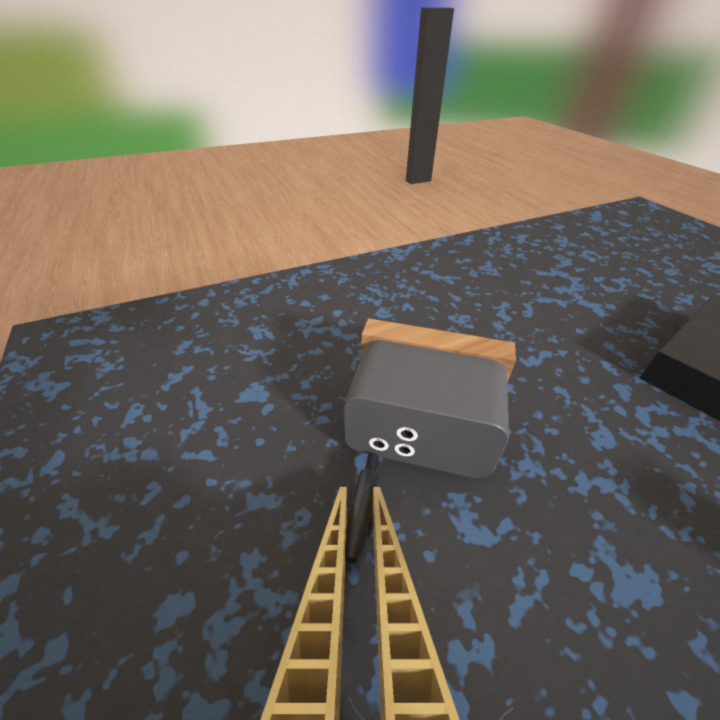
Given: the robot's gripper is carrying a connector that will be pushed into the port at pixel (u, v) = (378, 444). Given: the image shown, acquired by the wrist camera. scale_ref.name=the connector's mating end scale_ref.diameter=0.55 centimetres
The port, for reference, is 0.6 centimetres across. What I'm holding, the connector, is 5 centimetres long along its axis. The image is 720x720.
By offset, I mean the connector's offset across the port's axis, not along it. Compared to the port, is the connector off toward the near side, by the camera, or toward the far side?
Toward the far side, 8.5 mm.
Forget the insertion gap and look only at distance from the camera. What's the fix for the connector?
Move it toward the camera.
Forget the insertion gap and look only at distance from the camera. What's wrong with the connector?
Too far from the camera.
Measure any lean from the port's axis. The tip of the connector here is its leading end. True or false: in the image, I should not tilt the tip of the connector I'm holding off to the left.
True
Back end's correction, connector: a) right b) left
b
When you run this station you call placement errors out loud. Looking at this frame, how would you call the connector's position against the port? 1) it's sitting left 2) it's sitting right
1
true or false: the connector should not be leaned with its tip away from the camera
true
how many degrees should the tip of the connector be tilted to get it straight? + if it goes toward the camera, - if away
+2°
